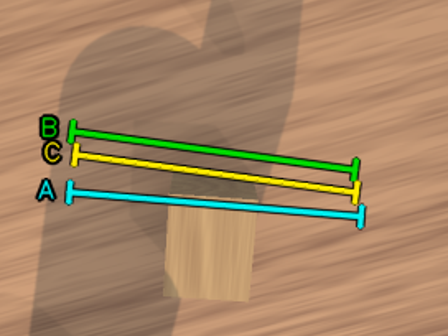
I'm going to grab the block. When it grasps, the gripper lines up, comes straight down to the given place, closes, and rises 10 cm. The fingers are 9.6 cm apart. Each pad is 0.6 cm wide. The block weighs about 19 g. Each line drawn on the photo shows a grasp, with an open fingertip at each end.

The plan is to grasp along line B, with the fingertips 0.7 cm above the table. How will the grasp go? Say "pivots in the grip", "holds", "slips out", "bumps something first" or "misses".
misses
